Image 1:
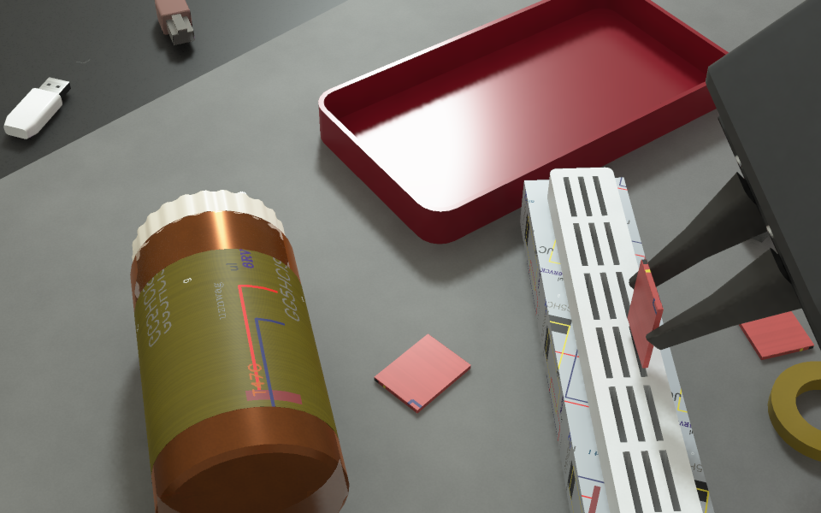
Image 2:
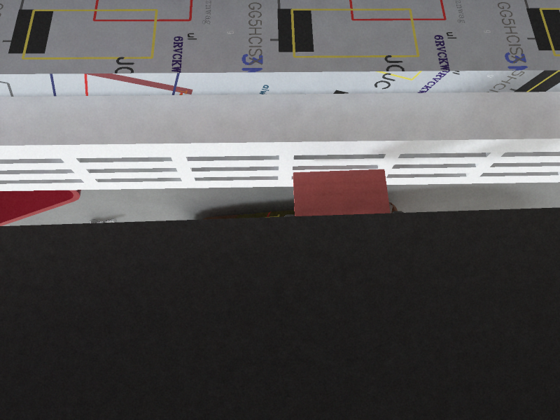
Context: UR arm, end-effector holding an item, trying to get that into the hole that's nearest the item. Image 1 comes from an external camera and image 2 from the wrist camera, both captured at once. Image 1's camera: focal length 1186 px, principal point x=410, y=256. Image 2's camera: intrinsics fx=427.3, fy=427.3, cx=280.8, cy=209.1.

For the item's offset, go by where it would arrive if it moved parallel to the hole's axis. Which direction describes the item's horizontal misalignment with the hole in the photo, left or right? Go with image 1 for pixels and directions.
Left

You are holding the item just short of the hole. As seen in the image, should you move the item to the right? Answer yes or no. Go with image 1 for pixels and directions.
Yes

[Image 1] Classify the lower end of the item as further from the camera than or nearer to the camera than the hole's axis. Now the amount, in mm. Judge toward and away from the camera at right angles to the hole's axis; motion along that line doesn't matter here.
Further, 0.2 mm

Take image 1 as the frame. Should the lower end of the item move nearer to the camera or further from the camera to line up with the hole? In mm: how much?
Nearer, 0.2 mm

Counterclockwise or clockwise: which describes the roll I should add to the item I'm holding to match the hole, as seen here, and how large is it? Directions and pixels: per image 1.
Clockwise, 3°.
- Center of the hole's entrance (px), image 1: x=638, y=350
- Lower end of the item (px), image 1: x=637, y=342
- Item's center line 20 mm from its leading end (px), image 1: x=646, y=306
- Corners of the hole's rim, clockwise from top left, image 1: x=628, y=326, x=635, y=325, x=647, y=376, x=641, y=376
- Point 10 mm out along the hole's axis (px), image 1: x=642, y=333
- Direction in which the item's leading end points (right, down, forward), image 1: [-0.02, 0.70, 0.72]
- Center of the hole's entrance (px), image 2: x=339, y=156
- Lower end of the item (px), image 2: x=338, y=172
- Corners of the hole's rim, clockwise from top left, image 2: x=293, y=155, x=386, y=154, x=383, y=158, x=293, y=159
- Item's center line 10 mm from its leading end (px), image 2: x=341, y=207
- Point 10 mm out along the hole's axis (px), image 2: x=342, y=191
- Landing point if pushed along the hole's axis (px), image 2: x=337, y=158
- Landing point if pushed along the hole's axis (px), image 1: x=635, y=350

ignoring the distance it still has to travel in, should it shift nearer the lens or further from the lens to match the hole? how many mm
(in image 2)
nearer the lens, 0.7 mm

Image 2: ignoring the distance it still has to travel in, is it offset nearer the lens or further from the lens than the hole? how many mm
further from the lens, 0.7 mm
